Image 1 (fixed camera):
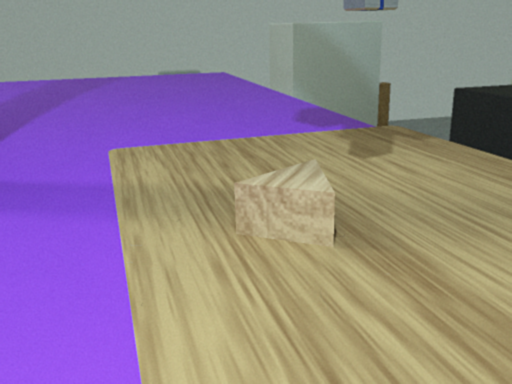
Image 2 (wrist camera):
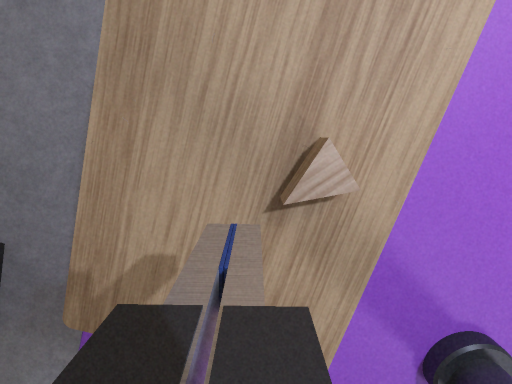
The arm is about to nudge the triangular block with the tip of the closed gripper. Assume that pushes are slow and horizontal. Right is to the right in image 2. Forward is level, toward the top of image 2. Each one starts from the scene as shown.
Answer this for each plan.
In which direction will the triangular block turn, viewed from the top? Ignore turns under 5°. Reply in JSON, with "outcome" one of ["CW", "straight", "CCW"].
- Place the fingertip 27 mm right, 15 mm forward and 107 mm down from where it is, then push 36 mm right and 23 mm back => {"outcome": "CCW"}
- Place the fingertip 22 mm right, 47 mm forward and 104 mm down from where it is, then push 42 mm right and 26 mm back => {"outcome": "straight"}
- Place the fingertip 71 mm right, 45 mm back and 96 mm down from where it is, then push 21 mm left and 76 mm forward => {"outcome": "CW"}
